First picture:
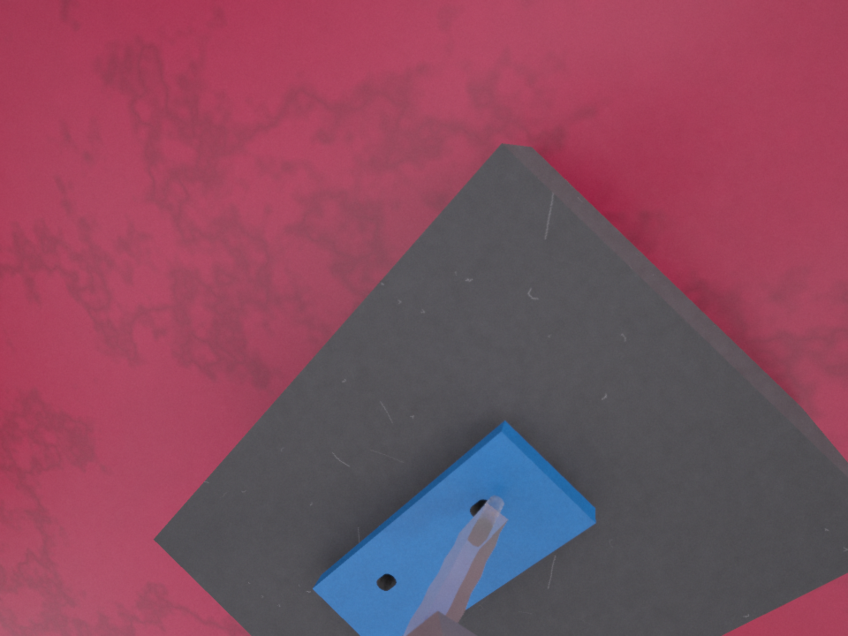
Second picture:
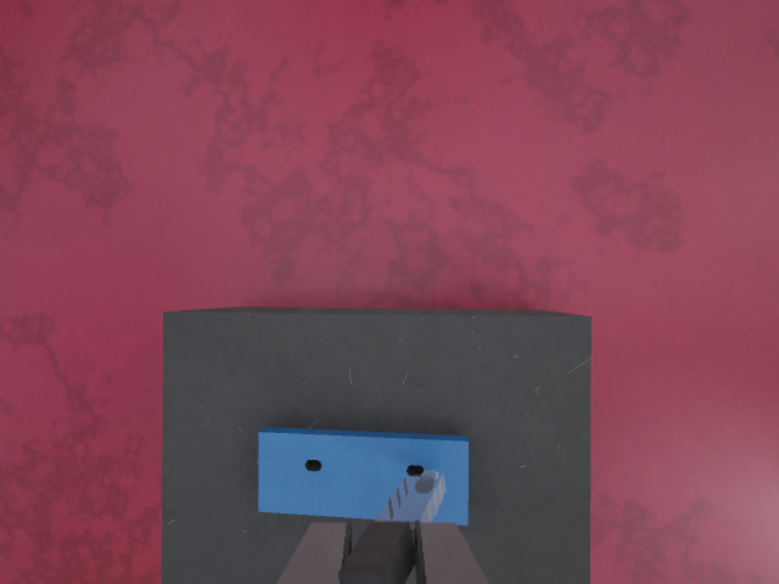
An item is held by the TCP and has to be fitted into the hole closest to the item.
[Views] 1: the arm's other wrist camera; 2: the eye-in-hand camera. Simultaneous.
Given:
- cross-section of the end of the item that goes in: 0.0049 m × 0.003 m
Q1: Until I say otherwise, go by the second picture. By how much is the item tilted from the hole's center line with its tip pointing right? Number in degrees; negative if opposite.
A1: 13
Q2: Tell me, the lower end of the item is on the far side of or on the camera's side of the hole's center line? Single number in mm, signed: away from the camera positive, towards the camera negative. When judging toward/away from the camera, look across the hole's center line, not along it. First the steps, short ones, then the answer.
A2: The second picture: tip at (430, 474), hole at (415, 471)
The first picture: tip at (494, 503), hole at (481, 509)
Let g be the gap along the axis, d the offset away from the second picture's camera, and s the offset to the right in the second picture
s ≈ 4.7 mm
In the second picture it looks 0.4 mm out along the axis: 0.41 g + 0.91 d - 0.04 s = 0.4
In the first picture it looks -2.0 mm out along the axis: 0.6 g + 0.42 d - 0.68 s = -2.0
Solving: g = 2.3 mm, d = -0.4 mm
So: -0.4
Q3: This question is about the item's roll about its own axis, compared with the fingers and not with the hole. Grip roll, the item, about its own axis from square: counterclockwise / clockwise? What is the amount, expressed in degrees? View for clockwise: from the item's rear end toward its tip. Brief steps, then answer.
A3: Across its tip, its midline runs from (423, 475) to (438, 474)
Square in the fingers, that would run from (422, 473) to (438, 475)
So it's rolled about 11° counterclockwise
So: 11 deg counterclockwise
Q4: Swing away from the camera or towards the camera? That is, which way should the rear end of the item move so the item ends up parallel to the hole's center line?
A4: Away
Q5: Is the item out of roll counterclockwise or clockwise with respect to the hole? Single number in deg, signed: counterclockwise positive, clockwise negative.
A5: 12
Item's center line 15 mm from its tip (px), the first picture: (466, 558)
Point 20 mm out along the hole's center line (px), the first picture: (460, 577)
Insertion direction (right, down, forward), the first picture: [0.28, -0.28, 0.92]
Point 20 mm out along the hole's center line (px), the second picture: (412, 504)
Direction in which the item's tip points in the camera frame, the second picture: [0.32, 0.06, 0.95]
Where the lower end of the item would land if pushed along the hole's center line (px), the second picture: (430, 471)
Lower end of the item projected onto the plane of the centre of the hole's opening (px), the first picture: (496, 497)
